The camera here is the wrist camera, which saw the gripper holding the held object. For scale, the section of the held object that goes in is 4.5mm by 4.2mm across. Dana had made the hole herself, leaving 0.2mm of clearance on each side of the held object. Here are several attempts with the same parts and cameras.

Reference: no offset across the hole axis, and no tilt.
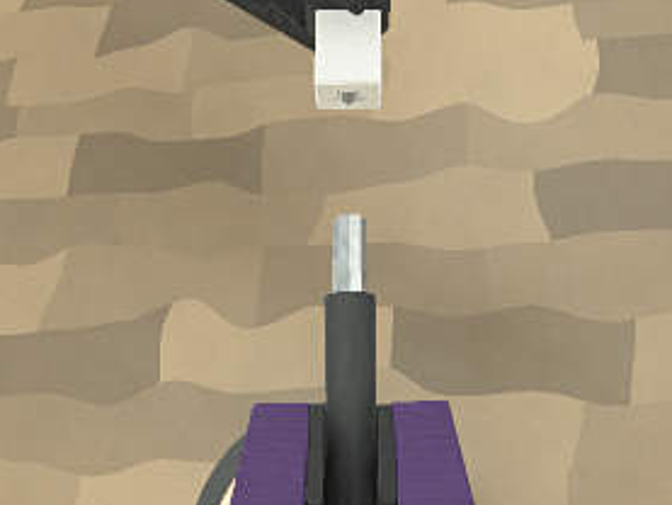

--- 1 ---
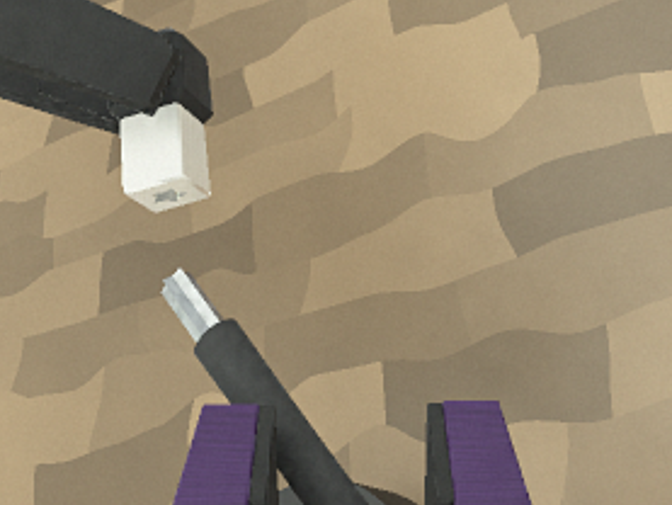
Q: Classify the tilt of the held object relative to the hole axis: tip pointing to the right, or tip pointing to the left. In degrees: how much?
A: Left, 27 deg
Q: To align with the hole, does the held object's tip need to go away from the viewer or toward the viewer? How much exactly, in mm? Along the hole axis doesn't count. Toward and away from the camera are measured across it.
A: Away, 1.1 mm
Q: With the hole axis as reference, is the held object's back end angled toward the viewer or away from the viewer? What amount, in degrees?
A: Toward, 13 deg
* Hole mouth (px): [168, 196]
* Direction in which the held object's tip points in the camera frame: [-0.62, -0.59, 0.52]

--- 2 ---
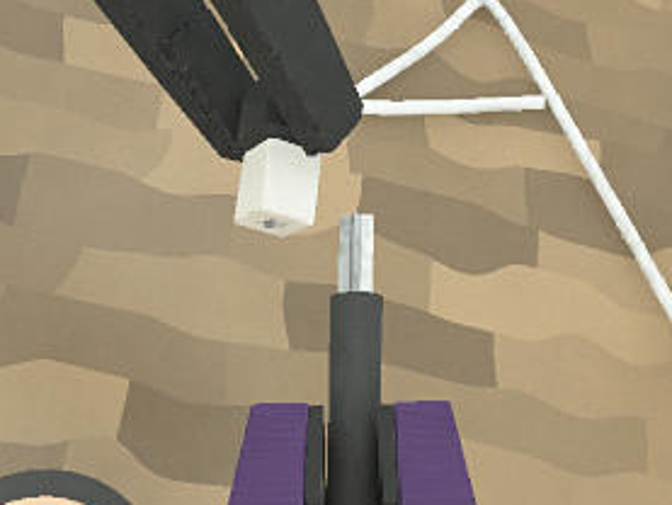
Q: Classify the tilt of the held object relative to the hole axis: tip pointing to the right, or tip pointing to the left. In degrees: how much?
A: Left, 5 deg
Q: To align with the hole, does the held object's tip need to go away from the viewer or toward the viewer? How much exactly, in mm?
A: Away, 21.1 mm
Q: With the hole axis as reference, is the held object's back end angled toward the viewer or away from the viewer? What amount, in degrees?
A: Away, 3 deg
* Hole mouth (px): [273, 224]
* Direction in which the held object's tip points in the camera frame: [0.02, -0.89, 0.46]

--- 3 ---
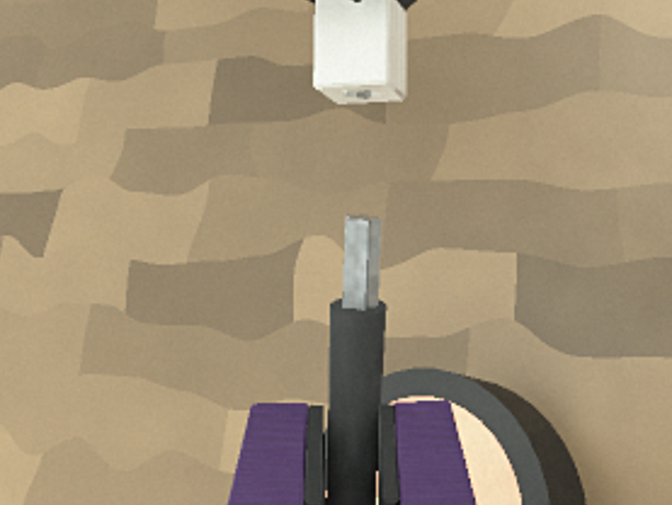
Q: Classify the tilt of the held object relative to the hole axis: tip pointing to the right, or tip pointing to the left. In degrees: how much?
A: Right, 2 deg
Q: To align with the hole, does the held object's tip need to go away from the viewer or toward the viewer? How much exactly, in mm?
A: Toward, 2.0 mm
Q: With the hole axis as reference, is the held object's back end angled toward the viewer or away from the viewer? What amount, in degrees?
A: Away, 18 deg
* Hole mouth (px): [360, 94]
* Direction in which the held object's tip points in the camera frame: [0.04, -1.00, 0.01]

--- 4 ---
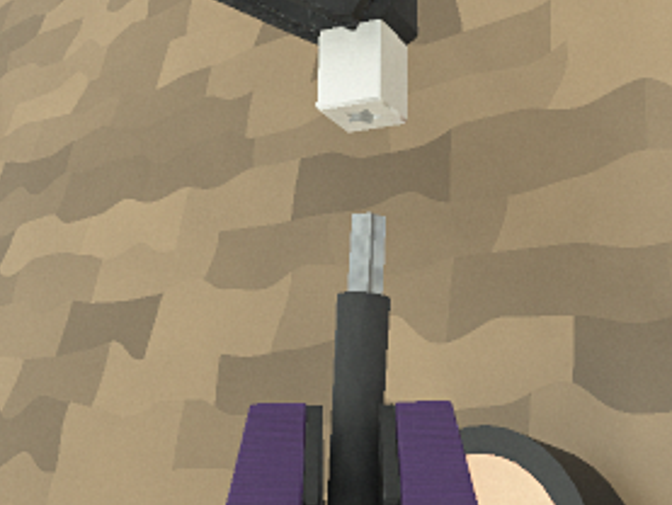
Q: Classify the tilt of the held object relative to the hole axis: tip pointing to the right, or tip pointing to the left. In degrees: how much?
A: Right, 2 deg
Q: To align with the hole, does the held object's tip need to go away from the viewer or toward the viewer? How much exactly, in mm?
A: Toward, 4.8 mm
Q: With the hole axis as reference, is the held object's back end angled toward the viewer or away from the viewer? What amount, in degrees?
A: Away, 2 deg
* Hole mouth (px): [362, 117]
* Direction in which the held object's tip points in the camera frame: [0.05, -0.90, 0.43]

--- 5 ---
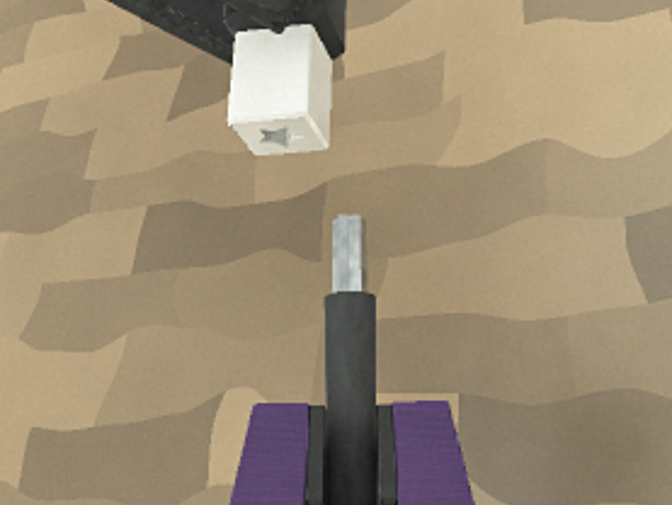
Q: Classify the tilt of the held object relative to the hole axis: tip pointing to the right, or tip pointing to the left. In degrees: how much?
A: Left, 2 deg
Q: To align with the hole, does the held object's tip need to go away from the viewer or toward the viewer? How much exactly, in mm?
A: Toward, 23.9 mm
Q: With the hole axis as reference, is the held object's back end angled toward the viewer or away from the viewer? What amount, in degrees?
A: Away, 3 deg
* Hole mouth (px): [279, 137]
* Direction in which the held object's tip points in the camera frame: [-0.02, -0.88, 0.48]
